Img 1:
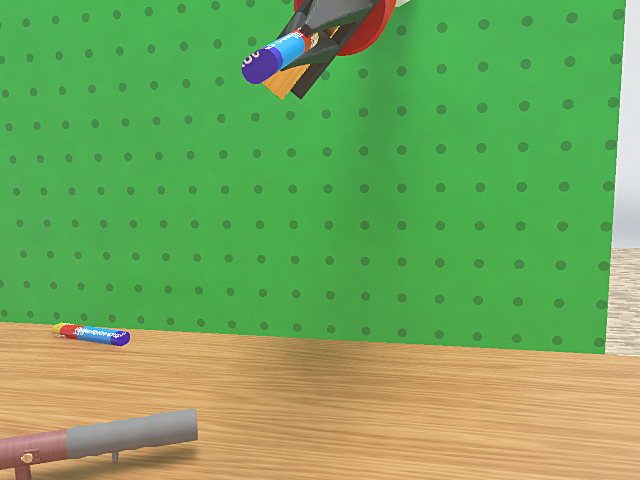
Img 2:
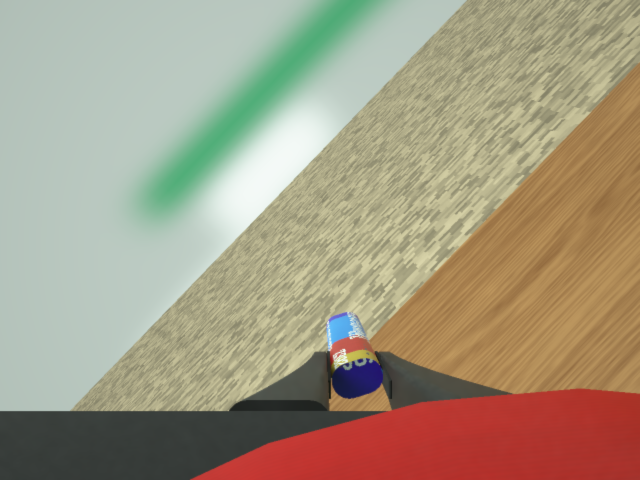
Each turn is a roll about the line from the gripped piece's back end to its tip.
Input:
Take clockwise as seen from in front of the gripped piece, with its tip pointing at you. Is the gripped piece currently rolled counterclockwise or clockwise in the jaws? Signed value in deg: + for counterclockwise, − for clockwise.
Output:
-17

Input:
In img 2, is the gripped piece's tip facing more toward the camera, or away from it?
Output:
away

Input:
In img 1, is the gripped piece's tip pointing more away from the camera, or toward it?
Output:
toward
